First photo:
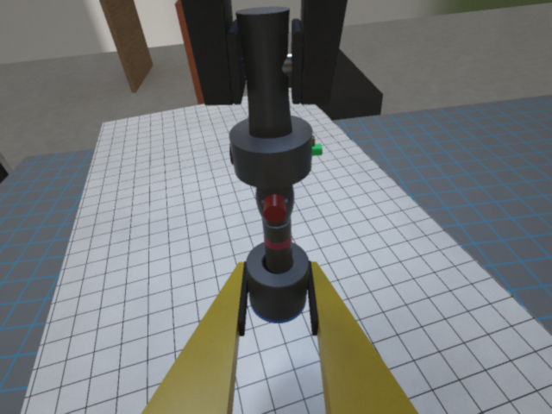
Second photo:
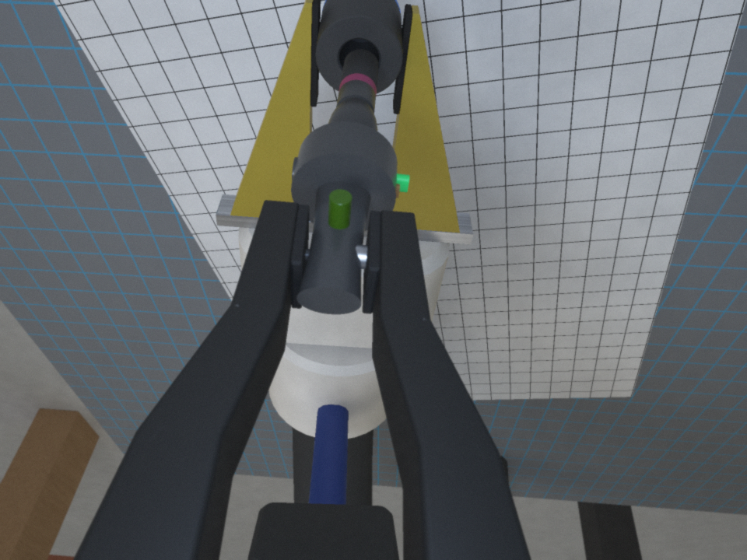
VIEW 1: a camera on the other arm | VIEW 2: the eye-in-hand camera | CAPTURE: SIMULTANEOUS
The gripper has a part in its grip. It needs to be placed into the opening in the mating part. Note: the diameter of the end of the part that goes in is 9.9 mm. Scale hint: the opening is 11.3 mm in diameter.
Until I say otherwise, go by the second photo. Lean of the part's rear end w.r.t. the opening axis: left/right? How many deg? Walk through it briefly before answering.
Leading end at (361, 65)
50 mm back along its center line: (345, 179)
If it were straight, that would be at (355, 180)
The difference has a component of 9.3 px left
At about 4.44 px/mm, that's 9.3 / 4.44 = 2.1 mm
Its rear end leans asin(2.1 / 50) = 2° that way, so its leading end points right
Final answer: Left, 2°

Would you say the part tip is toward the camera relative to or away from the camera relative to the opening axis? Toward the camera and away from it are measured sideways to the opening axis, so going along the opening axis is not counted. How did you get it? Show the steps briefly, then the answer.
The second photo: leading end at (361, 65), opening at (359, 59)
The first photo: leading end at (279, 263), opening at (277, 261)
Let g be the gap along the axis, d the offset away from the second photo's camera, and s the offset to the right in the second photo
s ≈ 0.8 mm
In the second photo it looks 1.5 mm out along the axis: 0.48 g + 0.88 d = 1.5
In the first photo it looks -0.9 mm out along the axis: 0.65 g - 0.76 d + 0.01 s = -0.9
Solving: g = 0.4 mm, d = 1.5 mm
Final answer: Away
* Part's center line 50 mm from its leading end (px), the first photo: (271, 148)
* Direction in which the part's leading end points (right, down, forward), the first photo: [0.05, 0.77, 0.64]
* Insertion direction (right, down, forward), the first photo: [0.01, 0.77, 0.64]
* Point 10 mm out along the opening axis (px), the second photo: (357, 78)
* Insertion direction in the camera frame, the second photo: [0.01, -0.76, 0.65]
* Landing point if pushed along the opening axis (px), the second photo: (361, 64)
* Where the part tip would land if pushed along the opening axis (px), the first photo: (279, 264)

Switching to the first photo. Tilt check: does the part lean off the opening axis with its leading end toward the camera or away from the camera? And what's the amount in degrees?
0°

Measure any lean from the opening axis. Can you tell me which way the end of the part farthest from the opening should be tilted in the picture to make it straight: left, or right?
Right
